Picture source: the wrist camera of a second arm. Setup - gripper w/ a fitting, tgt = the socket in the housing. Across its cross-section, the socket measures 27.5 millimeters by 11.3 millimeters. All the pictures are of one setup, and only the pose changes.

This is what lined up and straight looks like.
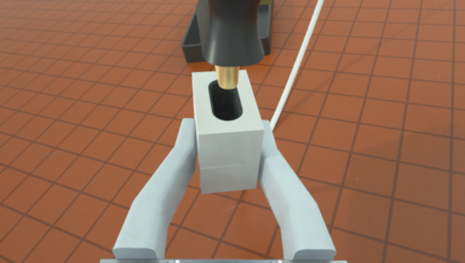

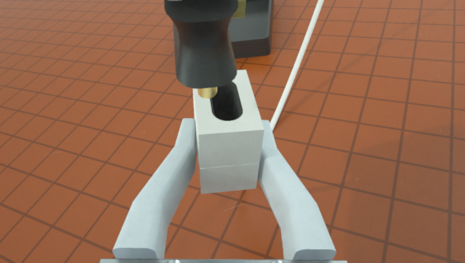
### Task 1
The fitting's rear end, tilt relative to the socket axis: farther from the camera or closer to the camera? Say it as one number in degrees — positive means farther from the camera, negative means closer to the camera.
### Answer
-8

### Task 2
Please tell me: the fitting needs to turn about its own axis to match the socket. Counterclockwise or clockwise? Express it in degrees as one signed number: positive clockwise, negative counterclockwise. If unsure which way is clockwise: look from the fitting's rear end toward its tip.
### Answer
0

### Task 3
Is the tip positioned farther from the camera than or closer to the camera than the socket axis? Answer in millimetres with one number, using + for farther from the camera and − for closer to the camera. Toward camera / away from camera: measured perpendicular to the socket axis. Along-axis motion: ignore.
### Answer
-1
